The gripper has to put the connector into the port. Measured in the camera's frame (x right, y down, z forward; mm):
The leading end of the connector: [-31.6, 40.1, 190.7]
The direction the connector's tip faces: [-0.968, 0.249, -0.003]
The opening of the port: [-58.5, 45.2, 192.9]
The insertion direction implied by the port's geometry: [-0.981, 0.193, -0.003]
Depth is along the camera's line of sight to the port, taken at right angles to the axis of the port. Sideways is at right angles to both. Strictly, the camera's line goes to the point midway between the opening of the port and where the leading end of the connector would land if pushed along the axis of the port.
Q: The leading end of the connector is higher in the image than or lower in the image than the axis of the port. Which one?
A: Lower
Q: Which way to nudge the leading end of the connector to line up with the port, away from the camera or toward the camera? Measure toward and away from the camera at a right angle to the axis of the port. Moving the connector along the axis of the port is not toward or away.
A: Away
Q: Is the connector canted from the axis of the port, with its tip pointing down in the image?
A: Yes
